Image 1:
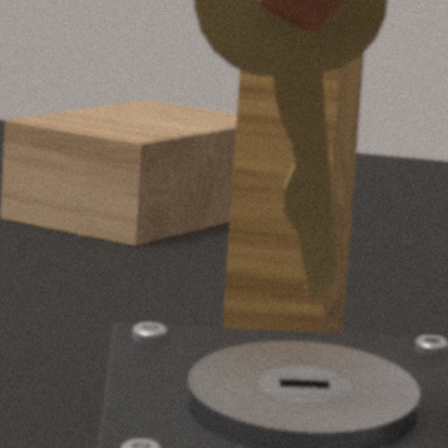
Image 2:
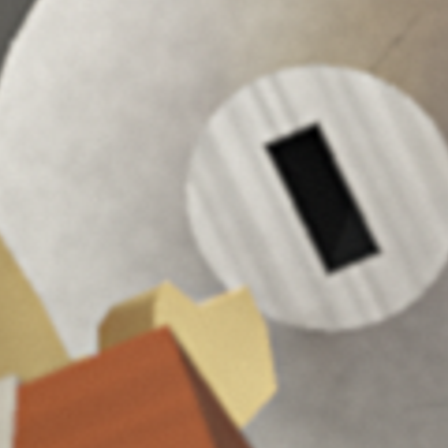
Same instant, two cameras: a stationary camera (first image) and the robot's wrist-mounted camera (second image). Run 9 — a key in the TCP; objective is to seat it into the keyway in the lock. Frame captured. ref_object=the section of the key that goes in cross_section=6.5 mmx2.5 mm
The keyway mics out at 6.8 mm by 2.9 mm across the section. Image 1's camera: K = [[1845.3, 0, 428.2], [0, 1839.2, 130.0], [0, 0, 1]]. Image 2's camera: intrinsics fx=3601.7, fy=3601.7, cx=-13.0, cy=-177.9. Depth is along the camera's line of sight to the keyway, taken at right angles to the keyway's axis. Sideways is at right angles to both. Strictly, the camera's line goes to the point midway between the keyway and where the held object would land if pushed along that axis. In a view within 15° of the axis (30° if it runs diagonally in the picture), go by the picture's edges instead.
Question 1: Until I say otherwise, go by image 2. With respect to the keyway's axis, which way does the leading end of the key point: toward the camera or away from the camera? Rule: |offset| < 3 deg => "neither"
away
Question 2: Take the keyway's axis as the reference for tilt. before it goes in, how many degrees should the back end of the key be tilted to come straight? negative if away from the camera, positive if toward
-6.7°
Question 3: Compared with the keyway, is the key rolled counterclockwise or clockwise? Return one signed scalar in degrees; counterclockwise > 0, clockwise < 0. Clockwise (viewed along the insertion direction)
0.0
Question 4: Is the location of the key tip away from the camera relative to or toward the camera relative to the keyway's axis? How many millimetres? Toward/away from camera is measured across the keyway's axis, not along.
away, 2.0 mm
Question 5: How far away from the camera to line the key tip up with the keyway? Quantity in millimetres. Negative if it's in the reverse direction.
-2.0
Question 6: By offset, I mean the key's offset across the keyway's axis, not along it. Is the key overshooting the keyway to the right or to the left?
left
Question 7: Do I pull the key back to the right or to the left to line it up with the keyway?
right
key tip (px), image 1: (314, 295)
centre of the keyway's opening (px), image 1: (304, 384)
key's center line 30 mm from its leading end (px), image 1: (297, 76)
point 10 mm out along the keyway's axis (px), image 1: (310, 315)
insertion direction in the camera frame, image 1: [-0.09, 0.96, 0.25]
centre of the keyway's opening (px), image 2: (322, 198)
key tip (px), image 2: (229, 316)
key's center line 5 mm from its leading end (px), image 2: (207, 337)
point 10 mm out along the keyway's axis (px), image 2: (296, 263)
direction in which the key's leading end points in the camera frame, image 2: [0.25, -0.04, 0.97]
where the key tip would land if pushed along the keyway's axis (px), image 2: (271, 222)
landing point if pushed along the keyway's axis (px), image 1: (306, 391)
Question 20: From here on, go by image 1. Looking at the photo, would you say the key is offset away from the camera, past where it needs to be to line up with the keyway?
No
